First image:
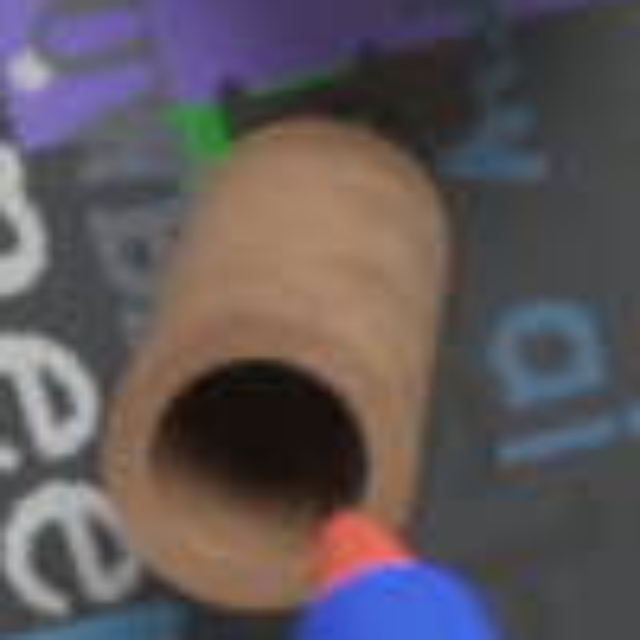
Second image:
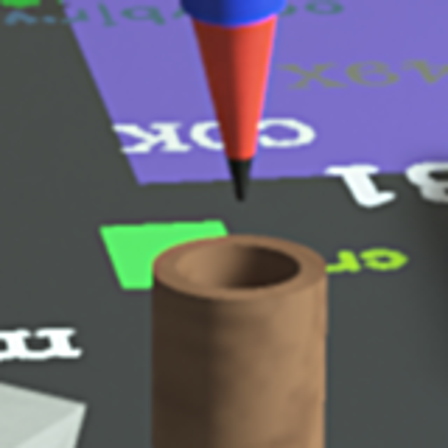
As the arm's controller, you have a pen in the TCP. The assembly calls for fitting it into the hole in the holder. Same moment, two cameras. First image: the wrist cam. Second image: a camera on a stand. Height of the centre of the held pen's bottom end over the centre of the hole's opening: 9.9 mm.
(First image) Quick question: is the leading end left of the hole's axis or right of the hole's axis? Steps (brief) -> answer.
Leading end at (335, 506), hole at (259, 463)
Gap along the axis ≈ 9.9 mm
Pushed straight in, it lands at (346, 453)
Its miss has a component of 82.6 px right
Scale that way ≈ 16.22 px/mm
Offset = 82.6 / 16.22 = 5.1 mm
Answer: right
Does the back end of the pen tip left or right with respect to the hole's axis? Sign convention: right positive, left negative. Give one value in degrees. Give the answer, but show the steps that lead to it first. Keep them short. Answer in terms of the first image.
Leading end at (335, 506)
20 mm back along its center line: (382, 631)
If it were straight, that would be at (311, 624)
The difference has a component of 71.3 px right
At about 18.11 px/mm, that's 71.3 / 18.11 = 3.9 mm
Its back end leans asin(3.9 / 20) = 11° that way, so its leading end points left
Answer: 11
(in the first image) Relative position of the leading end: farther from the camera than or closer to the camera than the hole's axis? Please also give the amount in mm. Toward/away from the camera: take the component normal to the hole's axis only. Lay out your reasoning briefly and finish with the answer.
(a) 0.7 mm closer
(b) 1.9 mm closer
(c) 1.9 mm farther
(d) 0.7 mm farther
The first image: leading end at (335, 506), hole at (259, 463)
The second image: leading end at (241, 198), hole at (239, 266)
Let g be the gap along the axis, d the offset away from the first image's camera, and s the offset to the right in the first image
s ≈ 5.1 mm
In the first image it looks 1.3 mm out along the axis: 0.33 g + 0.94 d - 0.03 s = 1.3
In the second image it looks 7.2 mm out along the axis: 0.93 g + 0.12 d - 0.34 s = 7.2
Solving: g = 9.9 mm, d = -1.9 mm
Answer: b
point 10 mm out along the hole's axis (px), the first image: (245, 516)
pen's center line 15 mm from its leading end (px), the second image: (235, 74)
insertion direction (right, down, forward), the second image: [-0.04, 0.88, 0.47]
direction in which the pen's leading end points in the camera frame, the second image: [0.00, 0.77, 0.63]
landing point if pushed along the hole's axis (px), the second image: (240, 285)
